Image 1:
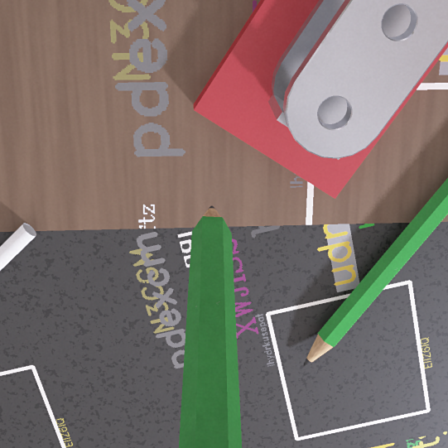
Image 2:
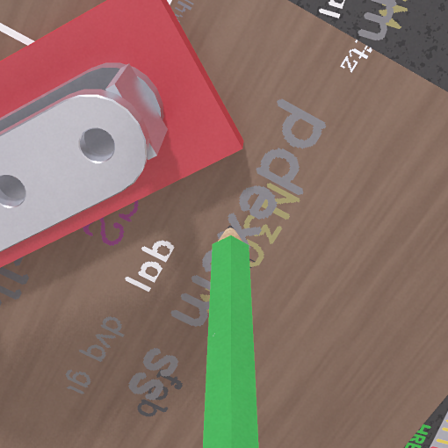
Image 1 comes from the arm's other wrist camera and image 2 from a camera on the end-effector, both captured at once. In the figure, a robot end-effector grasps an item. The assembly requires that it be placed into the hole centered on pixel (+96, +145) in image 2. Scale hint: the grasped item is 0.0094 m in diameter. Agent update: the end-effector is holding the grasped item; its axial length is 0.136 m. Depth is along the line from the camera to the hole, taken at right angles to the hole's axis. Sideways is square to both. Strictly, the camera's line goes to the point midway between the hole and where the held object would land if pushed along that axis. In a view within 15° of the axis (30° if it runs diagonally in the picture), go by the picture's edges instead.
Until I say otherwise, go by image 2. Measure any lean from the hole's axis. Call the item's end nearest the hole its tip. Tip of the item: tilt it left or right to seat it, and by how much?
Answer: Right by 3°
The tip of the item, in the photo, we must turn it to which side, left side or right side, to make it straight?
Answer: right
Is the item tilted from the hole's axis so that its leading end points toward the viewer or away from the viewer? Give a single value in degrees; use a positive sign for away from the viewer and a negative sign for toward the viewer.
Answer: 2
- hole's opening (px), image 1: (334, 113)
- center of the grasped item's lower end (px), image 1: (211, 207)
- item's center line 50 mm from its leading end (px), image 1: (211, 308)
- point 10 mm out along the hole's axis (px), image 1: (341, 121)
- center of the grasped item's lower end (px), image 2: (230, 227)
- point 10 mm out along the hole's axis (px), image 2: (89, 157)
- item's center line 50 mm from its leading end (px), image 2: (230, 336)
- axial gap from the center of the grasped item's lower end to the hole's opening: 40 mm
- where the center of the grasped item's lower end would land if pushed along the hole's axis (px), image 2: (238, 168)
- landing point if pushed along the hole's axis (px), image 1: (206, 160)
